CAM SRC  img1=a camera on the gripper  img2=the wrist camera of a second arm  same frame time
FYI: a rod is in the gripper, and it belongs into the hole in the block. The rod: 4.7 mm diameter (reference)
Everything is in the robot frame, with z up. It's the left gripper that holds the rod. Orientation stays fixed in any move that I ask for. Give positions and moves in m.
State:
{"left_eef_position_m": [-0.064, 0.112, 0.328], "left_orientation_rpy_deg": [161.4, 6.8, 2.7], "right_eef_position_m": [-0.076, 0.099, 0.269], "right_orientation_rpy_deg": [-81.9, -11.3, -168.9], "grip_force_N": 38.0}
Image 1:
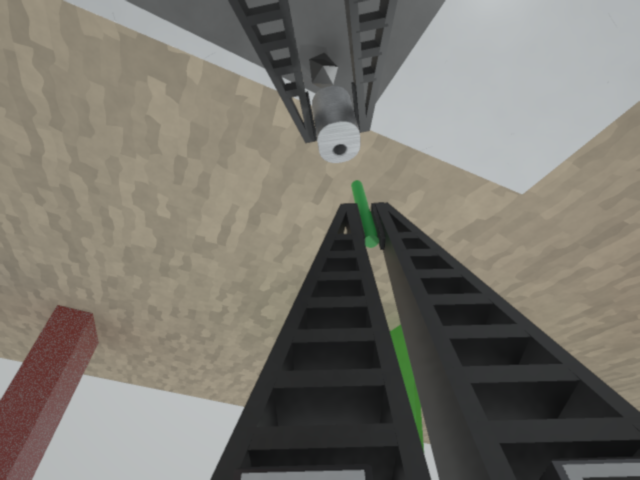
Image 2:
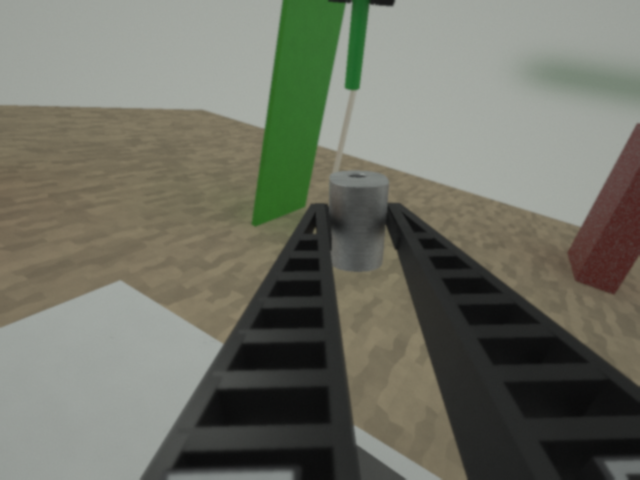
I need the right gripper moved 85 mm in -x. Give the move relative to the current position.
[-0.085, 0.000, 0.000]
